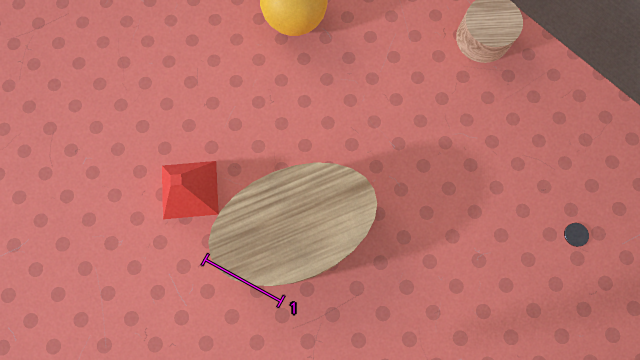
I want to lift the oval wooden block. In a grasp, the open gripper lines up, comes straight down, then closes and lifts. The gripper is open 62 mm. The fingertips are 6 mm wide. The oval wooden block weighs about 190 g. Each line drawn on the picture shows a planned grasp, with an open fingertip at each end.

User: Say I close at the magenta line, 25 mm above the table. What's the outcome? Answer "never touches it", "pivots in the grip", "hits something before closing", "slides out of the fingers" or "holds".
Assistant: slides out of the fingers
